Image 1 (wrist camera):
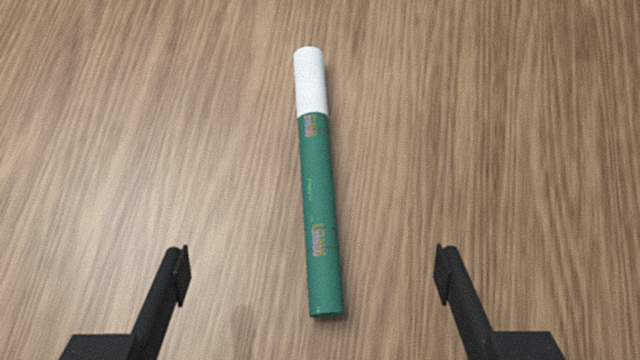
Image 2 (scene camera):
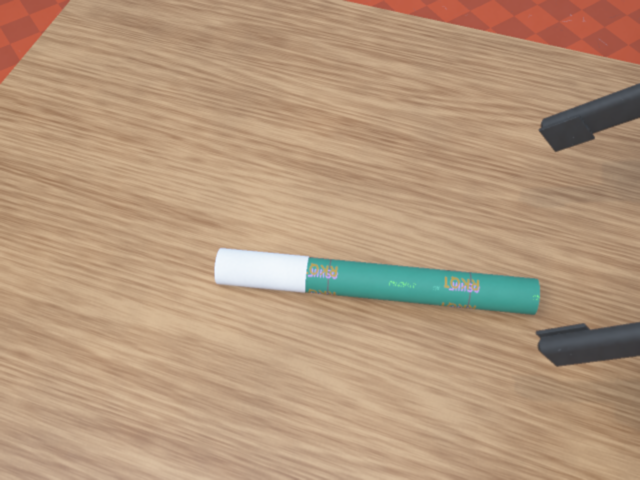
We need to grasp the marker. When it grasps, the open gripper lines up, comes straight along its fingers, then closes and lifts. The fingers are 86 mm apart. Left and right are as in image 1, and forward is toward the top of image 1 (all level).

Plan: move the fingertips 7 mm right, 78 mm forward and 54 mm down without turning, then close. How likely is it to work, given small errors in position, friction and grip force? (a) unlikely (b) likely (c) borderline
b

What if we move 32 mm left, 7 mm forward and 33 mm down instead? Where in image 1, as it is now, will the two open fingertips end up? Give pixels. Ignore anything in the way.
(131, 265) and (339, 264)

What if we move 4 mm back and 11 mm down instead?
(195, 278) and (429, 277)

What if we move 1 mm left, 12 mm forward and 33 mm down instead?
(207, 251) and (412, 250)
